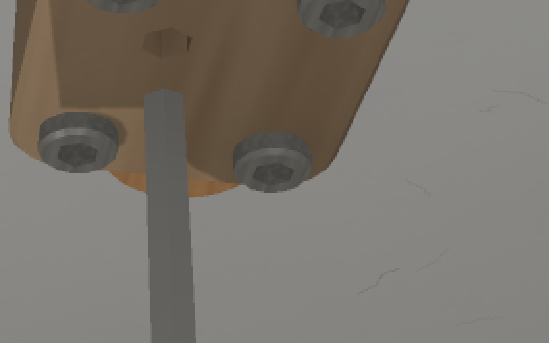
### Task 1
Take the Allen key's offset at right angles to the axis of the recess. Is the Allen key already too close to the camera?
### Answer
No
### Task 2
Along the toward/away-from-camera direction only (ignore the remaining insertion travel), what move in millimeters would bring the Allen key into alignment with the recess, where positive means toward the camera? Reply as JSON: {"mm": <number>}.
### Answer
{"mm": 1.1}
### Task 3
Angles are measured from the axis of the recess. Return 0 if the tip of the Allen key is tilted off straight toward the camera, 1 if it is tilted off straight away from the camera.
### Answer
1
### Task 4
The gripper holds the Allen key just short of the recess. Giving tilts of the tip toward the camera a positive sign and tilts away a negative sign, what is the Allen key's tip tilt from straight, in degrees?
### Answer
-6°
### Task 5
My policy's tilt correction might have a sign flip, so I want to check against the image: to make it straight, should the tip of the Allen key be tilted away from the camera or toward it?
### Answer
The tip should be tilted toward the camera.
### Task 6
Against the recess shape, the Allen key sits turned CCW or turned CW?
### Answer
CCW
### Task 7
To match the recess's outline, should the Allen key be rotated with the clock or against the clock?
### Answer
with
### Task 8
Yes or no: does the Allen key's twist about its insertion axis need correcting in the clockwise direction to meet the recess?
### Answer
Yes
